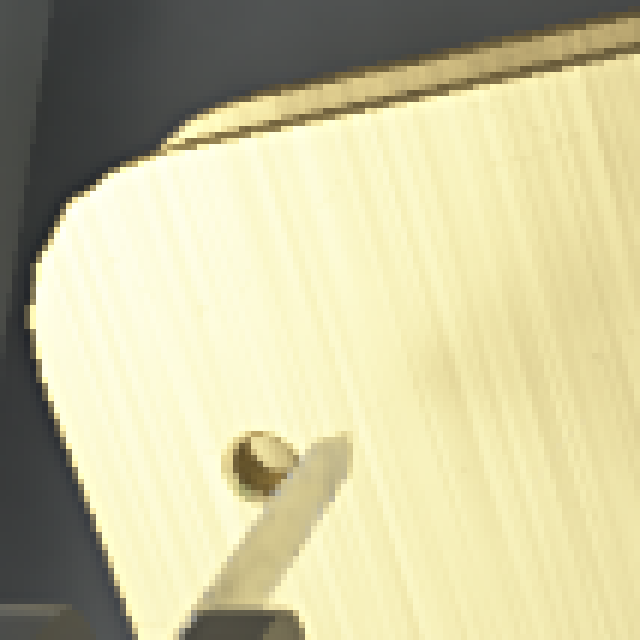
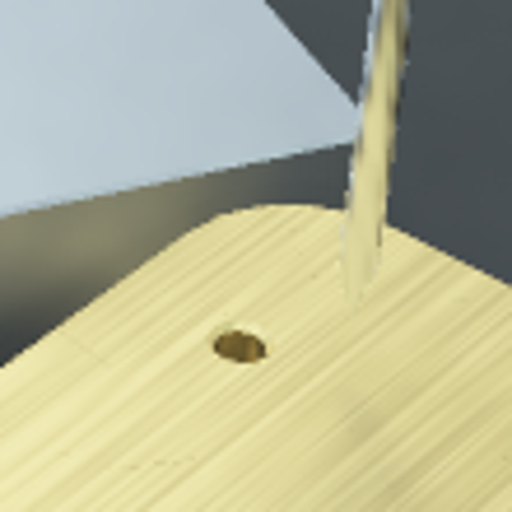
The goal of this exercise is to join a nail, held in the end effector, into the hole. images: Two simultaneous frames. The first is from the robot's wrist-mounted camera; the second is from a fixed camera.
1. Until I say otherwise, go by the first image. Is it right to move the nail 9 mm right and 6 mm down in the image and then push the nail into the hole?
Not yet. That move goes the wrong way. Shift the nail 9 mm left and 6 mm down in the image. Then guide it straight in.
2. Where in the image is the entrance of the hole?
[262, 469]
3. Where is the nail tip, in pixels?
[346, 434]
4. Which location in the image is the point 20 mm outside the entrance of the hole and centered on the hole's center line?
[188, 567]
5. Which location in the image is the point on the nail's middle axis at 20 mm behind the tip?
[278, 535]
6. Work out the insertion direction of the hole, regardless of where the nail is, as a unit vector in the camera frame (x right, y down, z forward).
[0.00, -0.34, 0.94]
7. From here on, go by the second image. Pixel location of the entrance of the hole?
[240, 341]
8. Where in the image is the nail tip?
[351, 314]
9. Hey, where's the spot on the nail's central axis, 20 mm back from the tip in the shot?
[373, 152]
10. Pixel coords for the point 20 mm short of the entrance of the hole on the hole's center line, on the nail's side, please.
[259, 184]
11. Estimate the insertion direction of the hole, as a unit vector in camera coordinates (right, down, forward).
[-0.01, 0.82, 0.57]
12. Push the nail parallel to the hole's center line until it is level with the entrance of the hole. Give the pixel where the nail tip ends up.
[343, 369]
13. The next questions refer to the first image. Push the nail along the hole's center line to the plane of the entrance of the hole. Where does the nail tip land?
[366, 404]
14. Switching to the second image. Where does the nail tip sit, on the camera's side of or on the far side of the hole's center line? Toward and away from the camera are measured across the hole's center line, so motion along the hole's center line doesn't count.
camera's side
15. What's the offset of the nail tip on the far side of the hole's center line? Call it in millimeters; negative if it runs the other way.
-2
